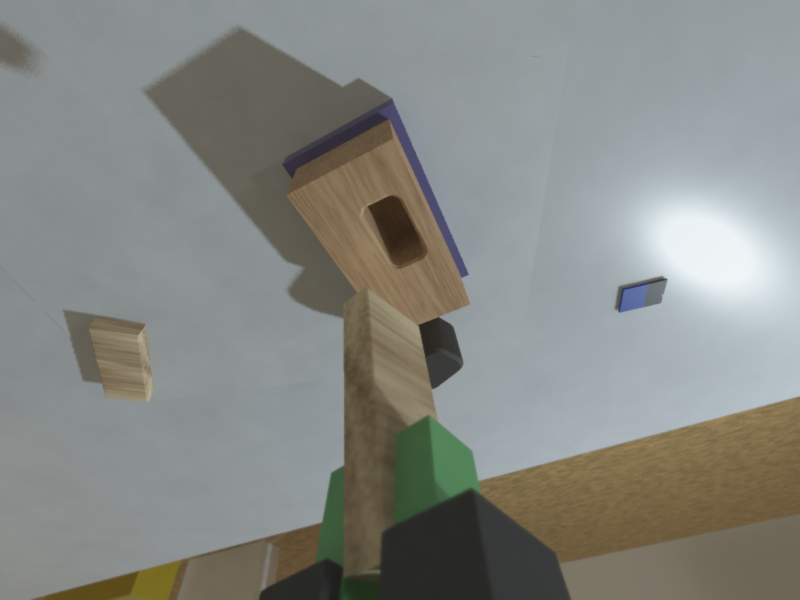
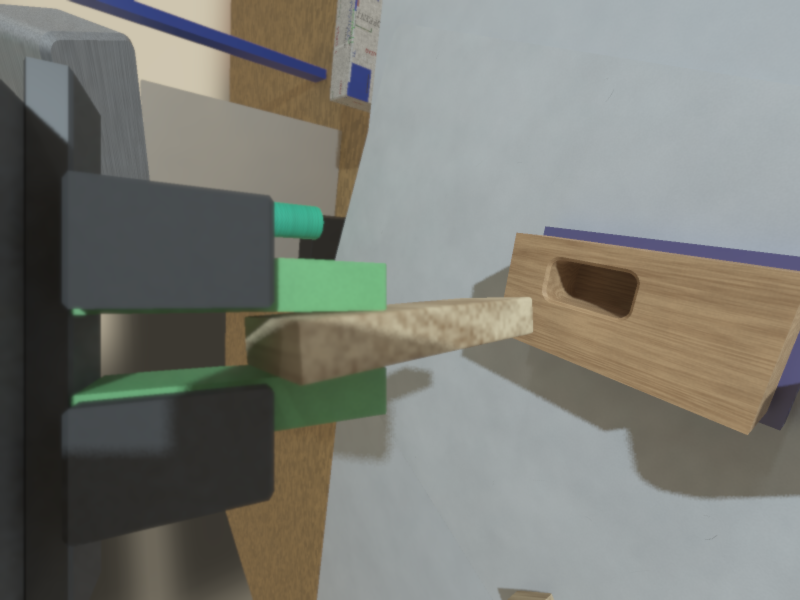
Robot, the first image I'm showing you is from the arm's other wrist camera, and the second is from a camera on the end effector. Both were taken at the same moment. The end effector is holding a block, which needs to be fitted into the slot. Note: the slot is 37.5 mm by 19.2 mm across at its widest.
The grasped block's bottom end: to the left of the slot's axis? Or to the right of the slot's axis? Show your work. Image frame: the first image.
Tip at (382, 316), slot at (395, 234)
Gap along the axis ≈ 57.8 mm
Pushed straight in, it lands at (377, 238)
Its miss has a component of 17.7 px to the left
Scale that way ≈ 2.02 px/mm
Offset = 17.7 / 2.02 = 8.8 mm
Answer: Left

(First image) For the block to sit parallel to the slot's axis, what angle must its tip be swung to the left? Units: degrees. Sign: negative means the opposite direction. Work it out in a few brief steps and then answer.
Tip at (382, 316)
30 mm back along its center line: (390, 384)
If it were straight, that would be at (387, 381)
The difference has a component of 2.9 px to the right
At about 3.21 px/mm, that's 2.9 / 3.21 = 0.9 mm
Its rear end leans asin(0.9 / 30) = 2° that way, so its tip points to the left
Answer: -2

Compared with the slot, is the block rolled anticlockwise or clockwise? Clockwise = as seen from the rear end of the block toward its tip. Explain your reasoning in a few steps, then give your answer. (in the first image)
Across its tip, its midline runs from (371, 324) to (394, 308)
Matched to the slot, that would run from (369, 322) to (397, 310)
So it's rolled about 15° anticlockwise
Answer: Anticlockwise

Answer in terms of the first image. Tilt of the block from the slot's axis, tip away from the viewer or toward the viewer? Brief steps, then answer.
Tip at (382, 316)
30 mm back along its center line: (390, 384)
If it were straight, that would be at (387, 381)
The difference has a component of 3.4 px away from the viewer
At about 2.0 px/mm, that's 3.4 / 2.0 = 1.7 mm
Its rear end leans asin(1.7 / 30) = 3° that way, so its tip points toward the viewer
Answer: Toward
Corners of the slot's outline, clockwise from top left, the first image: (359, 211), (396, 193), (427, 254), (394, 269)
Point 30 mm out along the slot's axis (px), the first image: (400, 268)
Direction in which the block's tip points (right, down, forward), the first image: [-0.11, -0.68, 0.73]
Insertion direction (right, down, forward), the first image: [-0.08, -0.64, 0.77]
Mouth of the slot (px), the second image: (585, 287)
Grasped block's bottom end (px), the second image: (492, 314)
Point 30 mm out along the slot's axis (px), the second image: (547, 289)
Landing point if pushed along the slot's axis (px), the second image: (576, 305)
